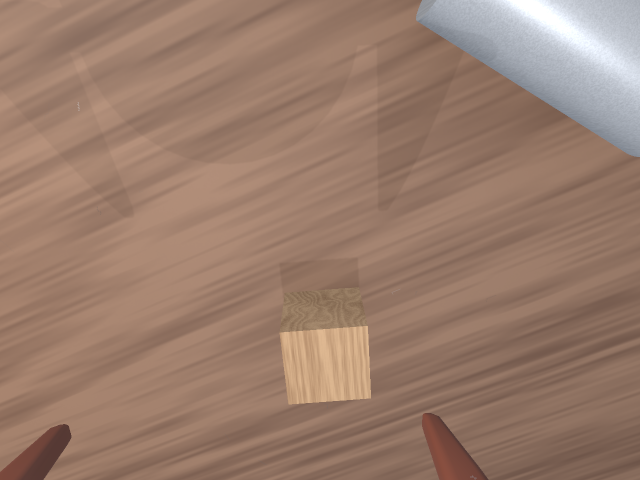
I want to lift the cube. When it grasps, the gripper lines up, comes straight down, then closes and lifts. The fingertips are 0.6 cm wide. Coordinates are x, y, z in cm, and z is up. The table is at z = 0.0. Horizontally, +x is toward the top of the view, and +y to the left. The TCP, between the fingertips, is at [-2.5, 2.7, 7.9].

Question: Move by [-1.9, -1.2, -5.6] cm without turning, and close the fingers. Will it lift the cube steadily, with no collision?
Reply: Yes
